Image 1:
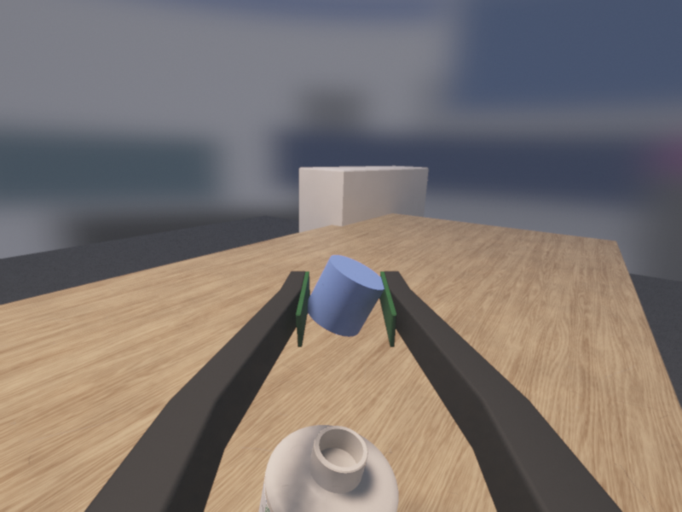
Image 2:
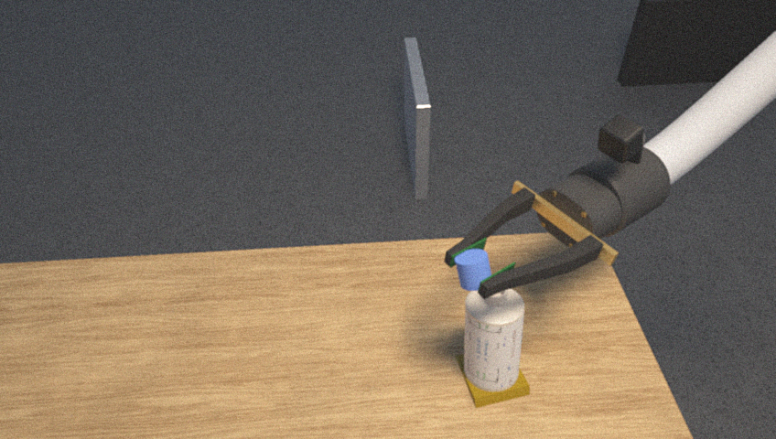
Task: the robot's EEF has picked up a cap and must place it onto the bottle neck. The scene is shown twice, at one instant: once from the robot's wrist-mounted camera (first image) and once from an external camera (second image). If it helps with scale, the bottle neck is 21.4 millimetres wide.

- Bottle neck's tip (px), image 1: [341, 446]
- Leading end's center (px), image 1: [332, 317]
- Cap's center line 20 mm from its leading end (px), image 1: [353, 280]
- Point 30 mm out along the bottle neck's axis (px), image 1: [358, 384]
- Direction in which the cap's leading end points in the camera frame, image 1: [-0.45, 0.84, 0.30]
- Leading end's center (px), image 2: [476, 282]
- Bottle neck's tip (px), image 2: [495, 289]
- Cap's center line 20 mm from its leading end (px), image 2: [471, 261]
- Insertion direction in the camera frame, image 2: [0.07, 0.84, 0.55]
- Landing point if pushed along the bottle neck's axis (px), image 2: [475, 314]
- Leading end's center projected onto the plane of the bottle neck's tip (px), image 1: [318, 381]
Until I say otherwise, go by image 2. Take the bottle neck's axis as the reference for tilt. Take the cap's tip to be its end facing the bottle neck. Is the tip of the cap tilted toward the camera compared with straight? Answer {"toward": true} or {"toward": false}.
{"toward": true}
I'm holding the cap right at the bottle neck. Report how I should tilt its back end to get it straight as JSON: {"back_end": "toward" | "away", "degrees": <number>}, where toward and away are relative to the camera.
{"back_end": "toward", "degrees": 10}
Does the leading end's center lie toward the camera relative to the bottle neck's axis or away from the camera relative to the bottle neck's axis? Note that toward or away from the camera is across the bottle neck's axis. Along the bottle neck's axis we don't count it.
Toward
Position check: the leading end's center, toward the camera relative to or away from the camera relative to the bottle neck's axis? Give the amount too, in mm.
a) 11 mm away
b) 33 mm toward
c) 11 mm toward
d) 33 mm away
b
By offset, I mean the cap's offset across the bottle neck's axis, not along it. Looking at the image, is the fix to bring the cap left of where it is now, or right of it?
The fix is to bring it right.
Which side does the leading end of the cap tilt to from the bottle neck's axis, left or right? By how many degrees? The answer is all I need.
Right, 12 deg
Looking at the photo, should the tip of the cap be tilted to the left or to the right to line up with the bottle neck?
To the left.
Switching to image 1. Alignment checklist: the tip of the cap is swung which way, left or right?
left
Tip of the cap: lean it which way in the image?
Right
